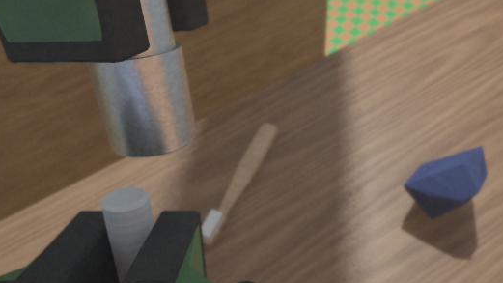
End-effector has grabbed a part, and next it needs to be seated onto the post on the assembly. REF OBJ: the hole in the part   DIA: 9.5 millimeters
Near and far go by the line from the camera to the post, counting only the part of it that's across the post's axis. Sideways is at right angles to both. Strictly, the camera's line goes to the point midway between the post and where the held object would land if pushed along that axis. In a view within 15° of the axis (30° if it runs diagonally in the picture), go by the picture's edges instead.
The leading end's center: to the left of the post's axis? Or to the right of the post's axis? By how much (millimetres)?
7.1 mm right
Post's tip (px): (124, 196)
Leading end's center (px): (155, 140)
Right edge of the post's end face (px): (144, 192)
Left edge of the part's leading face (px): (111, 148)
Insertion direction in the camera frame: [0.00, 0.89, 0.45]
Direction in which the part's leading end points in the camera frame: [0.06, 0.88, 0.47]
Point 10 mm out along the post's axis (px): (114, 148)
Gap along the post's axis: 10.7 mm
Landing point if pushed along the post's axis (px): (163, 190)
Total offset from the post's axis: 7.2 mm
